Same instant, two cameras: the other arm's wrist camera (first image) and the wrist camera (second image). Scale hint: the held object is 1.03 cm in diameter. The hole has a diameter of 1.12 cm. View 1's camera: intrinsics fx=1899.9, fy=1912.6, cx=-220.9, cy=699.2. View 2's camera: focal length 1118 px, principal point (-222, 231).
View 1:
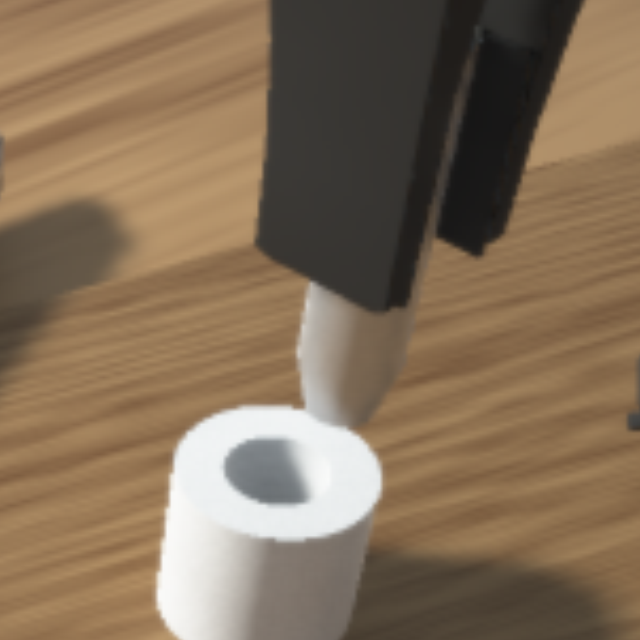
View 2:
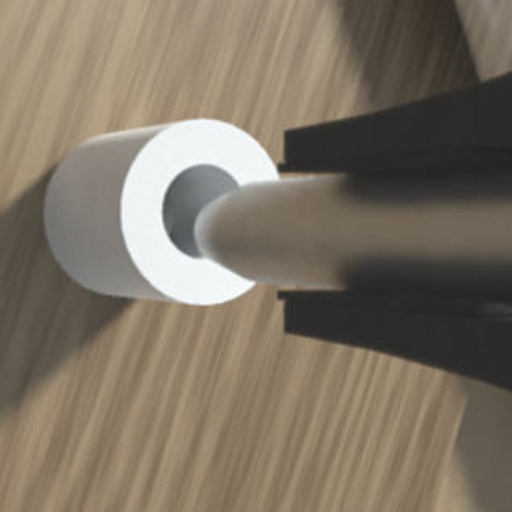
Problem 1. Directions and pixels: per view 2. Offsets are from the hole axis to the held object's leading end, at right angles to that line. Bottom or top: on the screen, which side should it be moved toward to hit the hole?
top
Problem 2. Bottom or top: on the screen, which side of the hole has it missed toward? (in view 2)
bottom
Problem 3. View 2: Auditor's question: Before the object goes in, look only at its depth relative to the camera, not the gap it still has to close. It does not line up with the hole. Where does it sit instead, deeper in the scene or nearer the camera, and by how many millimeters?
Nearer the camera, 4.5 mm
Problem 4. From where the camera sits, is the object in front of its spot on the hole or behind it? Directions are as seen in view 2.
in front
